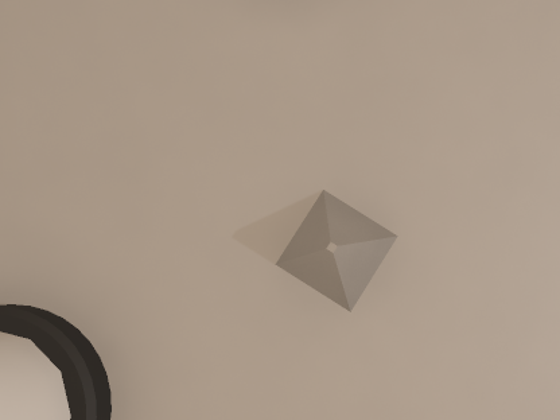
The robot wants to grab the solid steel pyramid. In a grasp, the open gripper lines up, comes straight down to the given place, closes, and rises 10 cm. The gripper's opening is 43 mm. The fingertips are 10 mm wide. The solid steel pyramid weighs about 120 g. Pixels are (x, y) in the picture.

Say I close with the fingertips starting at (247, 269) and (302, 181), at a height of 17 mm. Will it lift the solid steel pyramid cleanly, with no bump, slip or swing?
No
